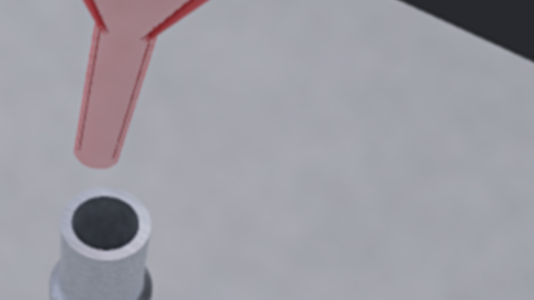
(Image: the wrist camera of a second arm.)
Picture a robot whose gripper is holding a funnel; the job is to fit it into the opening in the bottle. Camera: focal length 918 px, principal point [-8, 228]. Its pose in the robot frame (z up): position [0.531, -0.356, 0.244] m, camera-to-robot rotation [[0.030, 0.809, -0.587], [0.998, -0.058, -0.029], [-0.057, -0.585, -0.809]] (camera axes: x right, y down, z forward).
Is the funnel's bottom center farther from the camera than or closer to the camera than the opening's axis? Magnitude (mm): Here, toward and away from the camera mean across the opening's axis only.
closer, 3.2 mm
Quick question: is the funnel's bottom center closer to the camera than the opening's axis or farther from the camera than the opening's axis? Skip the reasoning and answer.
closer
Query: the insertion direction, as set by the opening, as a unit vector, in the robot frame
[0.00, 0.00, -1.00]
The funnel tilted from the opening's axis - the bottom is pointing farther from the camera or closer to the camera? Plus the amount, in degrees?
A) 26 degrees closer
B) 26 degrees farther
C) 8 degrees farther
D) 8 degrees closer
D
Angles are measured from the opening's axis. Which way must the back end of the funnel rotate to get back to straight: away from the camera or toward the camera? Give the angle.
Toward the camera, 8°
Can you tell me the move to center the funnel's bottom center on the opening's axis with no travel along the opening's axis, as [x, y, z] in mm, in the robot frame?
[-2.8, 3.1, 0.0]
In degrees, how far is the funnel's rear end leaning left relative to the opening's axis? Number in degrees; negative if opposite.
-8
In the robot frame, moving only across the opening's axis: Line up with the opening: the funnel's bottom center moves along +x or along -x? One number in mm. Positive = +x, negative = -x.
-2.8
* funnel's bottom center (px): [96, 153]
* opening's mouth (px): [105, 222]
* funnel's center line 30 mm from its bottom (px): [128, 18]
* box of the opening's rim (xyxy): [71, 195, 139, 250]
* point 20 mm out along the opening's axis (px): [109, 161]
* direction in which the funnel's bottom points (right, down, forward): [-0.09, 0.67, 0.73]
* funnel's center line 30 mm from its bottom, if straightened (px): [102, 32]
